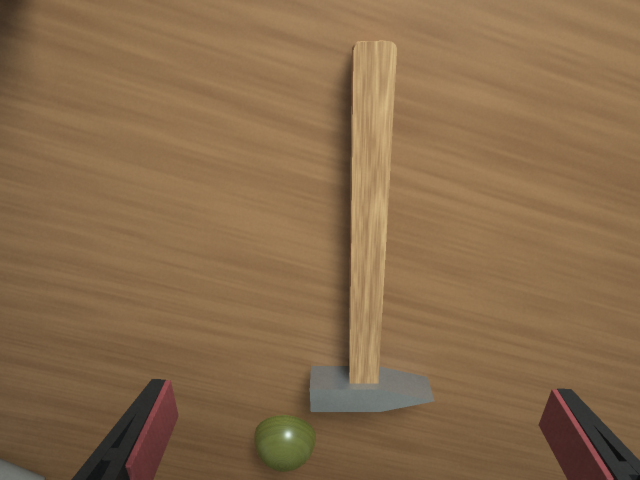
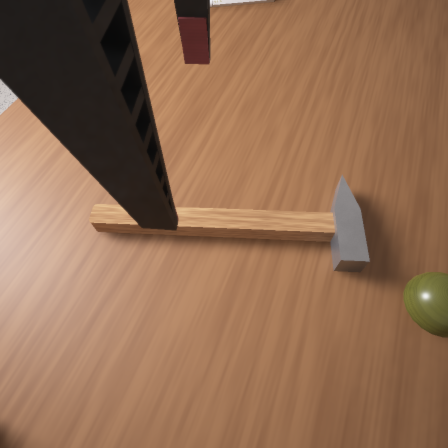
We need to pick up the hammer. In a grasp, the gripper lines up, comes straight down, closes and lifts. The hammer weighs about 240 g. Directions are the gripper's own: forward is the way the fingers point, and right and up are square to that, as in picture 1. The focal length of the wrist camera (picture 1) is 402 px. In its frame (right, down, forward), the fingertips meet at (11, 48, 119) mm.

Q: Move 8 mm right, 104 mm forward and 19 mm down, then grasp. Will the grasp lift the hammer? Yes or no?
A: No
